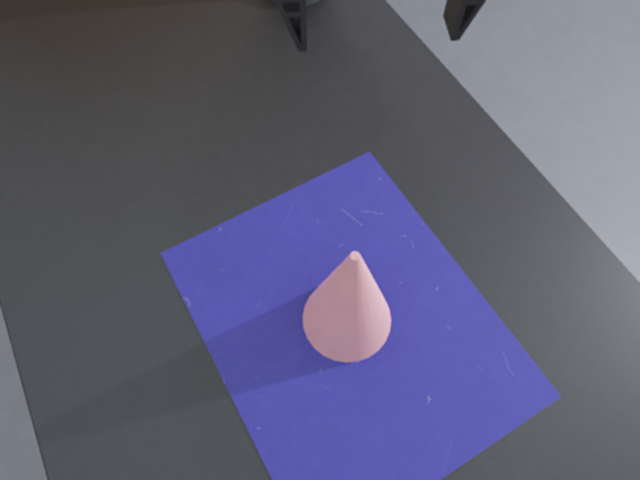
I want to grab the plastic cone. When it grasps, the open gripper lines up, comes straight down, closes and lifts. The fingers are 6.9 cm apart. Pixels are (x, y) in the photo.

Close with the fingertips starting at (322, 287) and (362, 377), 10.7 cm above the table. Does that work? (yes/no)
no
